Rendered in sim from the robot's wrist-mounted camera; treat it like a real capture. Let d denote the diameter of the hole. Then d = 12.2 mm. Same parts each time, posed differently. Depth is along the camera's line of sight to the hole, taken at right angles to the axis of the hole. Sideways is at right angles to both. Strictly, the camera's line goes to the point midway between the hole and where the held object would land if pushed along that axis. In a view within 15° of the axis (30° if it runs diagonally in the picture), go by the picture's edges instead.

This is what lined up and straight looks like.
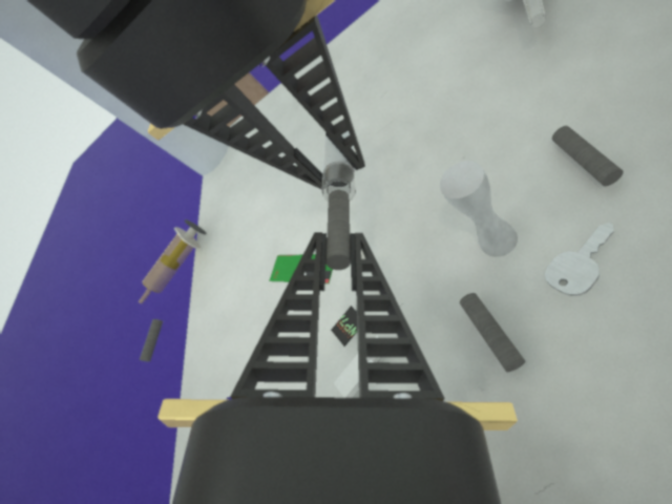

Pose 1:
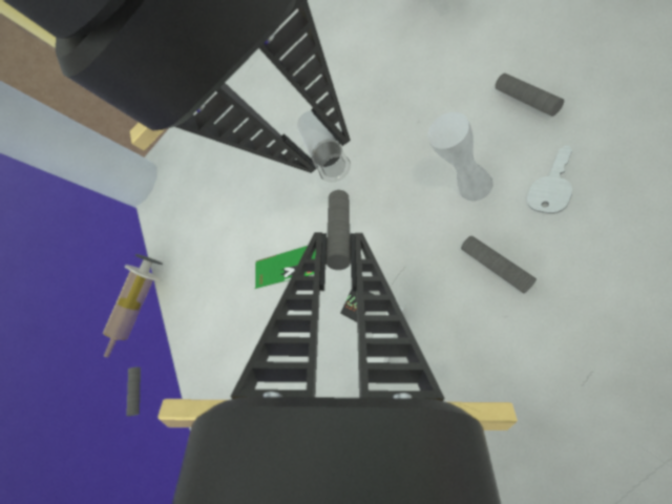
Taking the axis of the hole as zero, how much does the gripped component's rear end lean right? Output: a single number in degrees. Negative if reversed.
-17

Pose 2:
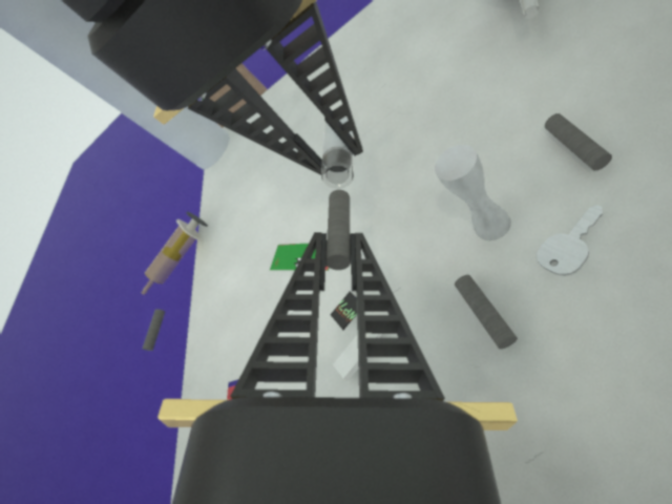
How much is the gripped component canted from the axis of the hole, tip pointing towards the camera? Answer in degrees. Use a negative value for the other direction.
0
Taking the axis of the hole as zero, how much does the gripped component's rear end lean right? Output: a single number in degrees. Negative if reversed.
-1

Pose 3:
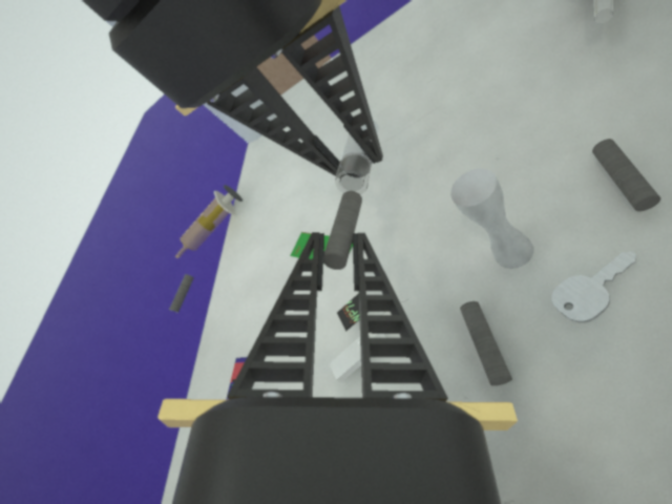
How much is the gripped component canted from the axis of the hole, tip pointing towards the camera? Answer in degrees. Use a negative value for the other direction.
-4
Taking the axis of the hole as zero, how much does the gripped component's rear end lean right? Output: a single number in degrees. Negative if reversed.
-2

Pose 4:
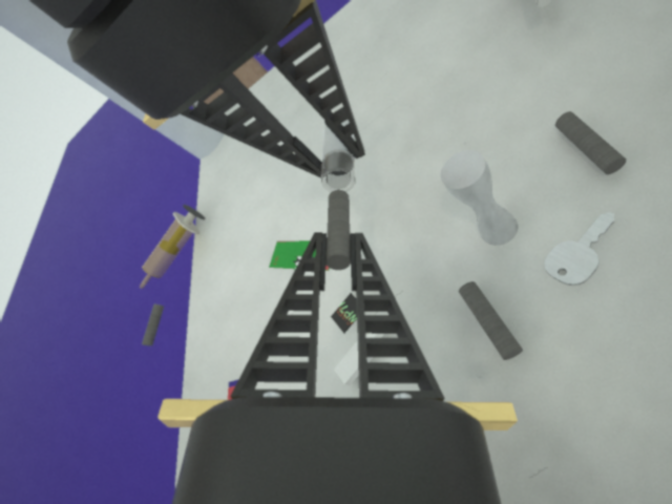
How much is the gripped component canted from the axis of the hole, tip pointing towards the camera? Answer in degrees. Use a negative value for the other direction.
-3
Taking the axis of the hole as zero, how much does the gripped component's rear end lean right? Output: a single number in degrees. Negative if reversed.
0

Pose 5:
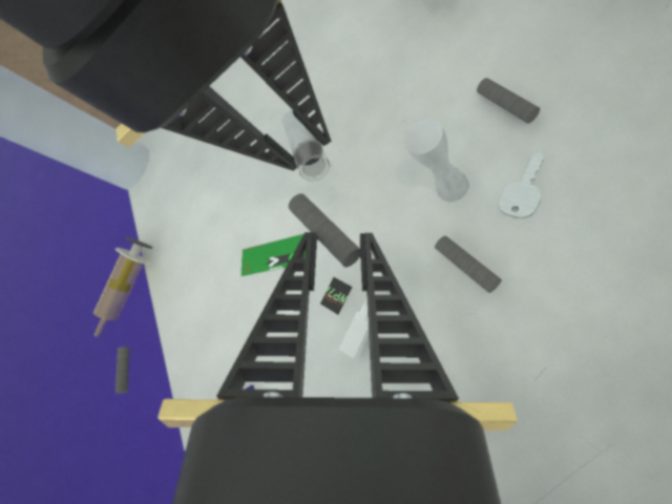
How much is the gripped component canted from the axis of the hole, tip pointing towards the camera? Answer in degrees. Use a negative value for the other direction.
8
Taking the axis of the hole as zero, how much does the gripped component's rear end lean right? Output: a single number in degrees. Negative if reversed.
20

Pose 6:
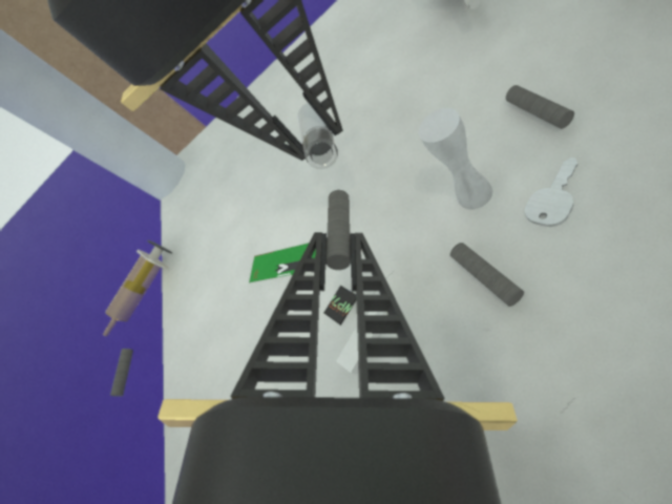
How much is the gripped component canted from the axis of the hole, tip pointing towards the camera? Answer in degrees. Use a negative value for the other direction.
3
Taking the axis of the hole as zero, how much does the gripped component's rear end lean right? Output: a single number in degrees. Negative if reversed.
-11

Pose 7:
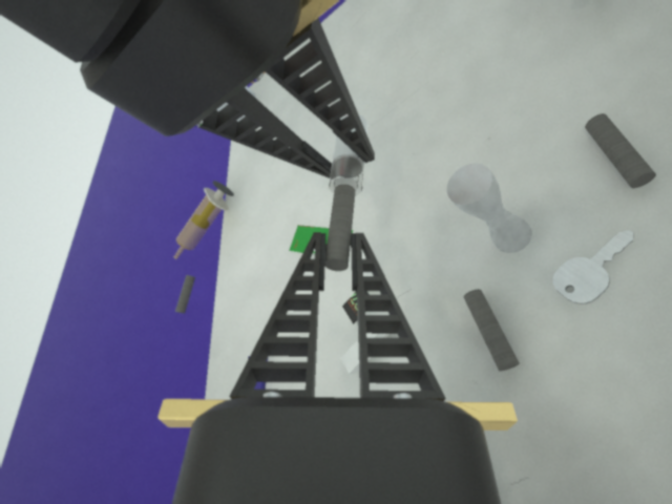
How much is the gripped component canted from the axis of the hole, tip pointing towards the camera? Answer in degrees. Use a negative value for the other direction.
0
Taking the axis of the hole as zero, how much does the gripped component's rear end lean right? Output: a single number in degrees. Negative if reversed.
0
